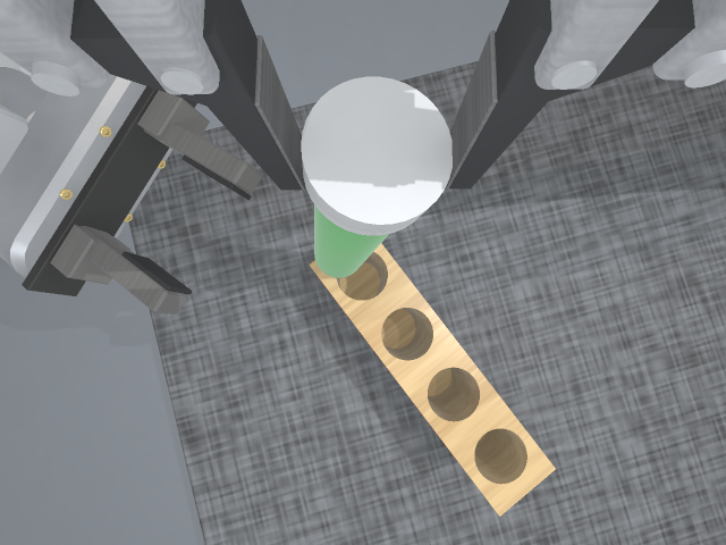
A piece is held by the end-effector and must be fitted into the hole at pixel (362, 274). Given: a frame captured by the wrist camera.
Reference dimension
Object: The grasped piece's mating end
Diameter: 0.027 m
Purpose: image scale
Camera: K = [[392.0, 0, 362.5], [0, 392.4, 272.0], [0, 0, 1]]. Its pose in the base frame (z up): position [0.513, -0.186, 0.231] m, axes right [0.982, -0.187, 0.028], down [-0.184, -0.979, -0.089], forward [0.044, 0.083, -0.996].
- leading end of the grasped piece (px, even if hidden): (338, 254)
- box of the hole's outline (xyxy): [336, 248, 387, 300]
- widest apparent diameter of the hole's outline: 52 px
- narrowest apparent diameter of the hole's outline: 51 px
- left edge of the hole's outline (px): (336, 274)
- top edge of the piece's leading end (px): (338, 232)
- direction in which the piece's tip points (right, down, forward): [-0.12, 0.11, 0.99]
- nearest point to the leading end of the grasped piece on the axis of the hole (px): (362, 274)
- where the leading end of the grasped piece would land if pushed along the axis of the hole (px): (339, 254)
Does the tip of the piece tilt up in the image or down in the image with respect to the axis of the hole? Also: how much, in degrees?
down, 1°
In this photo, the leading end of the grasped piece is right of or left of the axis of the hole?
left
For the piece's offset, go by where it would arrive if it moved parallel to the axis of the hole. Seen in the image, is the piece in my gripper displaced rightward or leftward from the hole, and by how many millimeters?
Leftward, 13.0 mm
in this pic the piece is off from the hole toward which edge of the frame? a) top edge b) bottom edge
a
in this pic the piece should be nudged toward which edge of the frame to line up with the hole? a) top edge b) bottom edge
b
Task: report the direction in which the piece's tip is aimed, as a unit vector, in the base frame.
[-0.10, -0.01, -1.00]
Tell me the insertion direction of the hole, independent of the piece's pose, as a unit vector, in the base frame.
[0.00, 0.00, -1.00]
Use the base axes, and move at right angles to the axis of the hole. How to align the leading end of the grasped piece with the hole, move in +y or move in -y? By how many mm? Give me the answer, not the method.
-y, 13.5 mm
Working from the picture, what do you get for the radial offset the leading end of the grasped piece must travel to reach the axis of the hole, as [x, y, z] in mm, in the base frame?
[10.7, -13.5, 0.0]
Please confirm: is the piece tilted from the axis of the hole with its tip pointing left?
yes
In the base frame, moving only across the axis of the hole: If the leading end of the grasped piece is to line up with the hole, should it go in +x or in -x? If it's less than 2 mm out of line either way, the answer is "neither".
+x
